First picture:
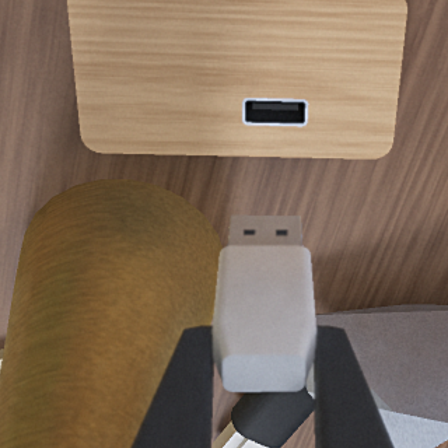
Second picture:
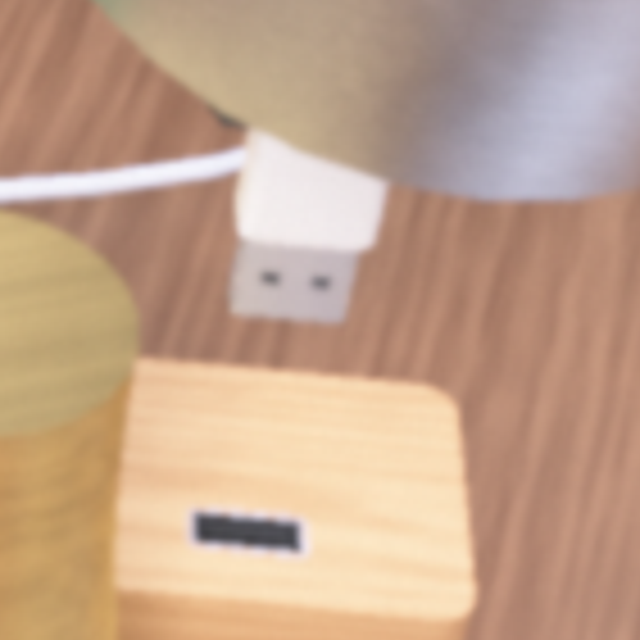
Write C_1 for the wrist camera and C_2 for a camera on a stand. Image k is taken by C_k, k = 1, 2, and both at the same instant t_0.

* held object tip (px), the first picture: (265, 225)
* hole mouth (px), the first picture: (275, 112)
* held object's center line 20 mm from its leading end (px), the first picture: (264, 296)
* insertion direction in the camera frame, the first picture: [-0.05, -0.49, 0.87]
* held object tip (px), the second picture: (286, 305)
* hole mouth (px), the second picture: (247, 532)
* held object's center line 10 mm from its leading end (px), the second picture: (301, 235)
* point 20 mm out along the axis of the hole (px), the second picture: (274, 409)
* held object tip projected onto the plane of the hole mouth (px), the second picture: (232, 553)
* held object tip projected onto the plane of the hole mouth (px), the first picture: (266, 127)
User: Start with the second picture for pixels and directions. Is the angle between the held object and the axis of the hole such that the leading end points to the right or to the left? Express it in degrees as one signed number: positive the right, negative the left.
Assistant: 0
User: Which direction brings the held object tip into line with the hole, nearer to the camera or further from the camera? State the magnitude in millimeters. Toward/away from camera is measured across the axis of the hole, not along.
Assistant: further, 3.9 mm
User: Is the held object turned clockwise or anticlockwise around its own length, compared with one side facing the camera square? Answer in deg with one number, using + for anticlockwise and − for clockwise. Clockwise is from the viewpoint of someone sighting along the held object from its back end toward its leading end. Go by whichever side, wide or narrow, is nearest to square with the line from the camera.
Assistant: 10
